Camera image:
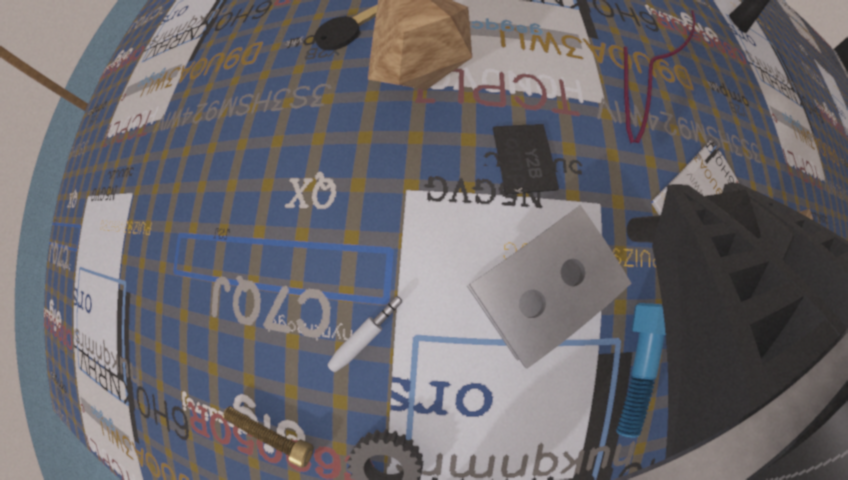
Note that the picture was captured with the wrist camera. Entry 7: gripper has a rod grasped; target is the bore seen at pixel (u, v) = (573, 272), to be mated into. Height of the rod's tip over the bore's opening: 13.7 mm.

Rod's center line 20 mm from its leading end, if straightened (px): x=669, y=215
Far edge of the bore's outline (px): x=584, y=268
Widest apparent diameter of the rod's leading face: 18 px
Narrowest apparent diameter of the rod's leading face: 13 px
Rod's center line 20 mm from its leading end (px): x=671, y=228
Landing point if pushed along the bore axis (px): x=615, y=237
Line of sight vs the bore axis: 23°
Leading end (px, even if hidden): x=634, y=229
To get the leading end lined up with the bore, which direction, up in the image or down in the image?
Down
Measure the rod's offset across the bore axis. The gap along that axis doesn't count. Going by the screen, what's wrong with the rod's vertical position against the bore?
It's high
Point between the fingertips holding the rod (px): x=698, y=212
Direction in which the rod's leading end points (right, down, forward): [0.06, -0.02, 1.00]
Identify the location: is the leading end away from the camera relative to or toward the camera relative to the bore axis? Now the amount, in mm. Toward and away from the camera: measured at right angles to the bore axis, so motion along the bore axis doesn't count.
21.0 mm away
